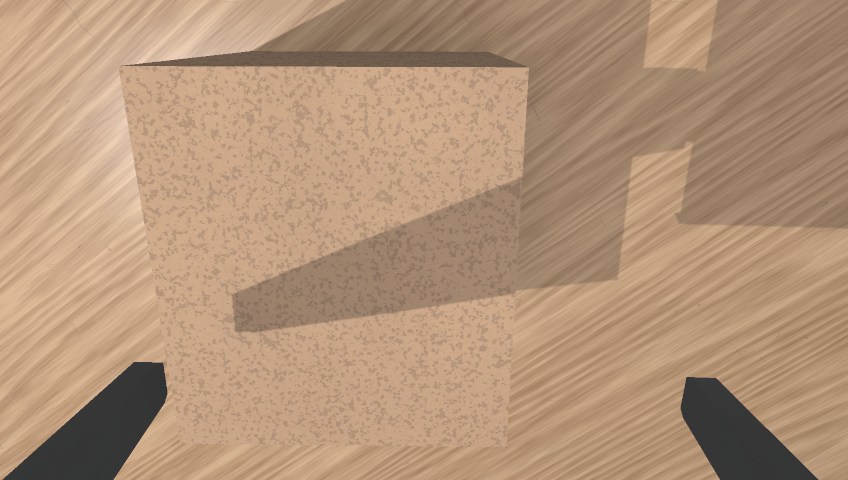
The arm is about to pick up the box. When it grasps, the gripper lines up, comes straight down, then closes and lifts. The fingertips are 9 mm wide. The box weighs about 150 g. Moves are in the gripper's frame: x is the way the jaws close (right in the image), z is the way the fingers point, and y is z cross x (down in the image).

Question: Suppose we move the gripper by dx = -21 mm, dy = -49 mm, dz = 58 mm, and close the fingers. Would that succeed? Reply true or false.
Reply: true
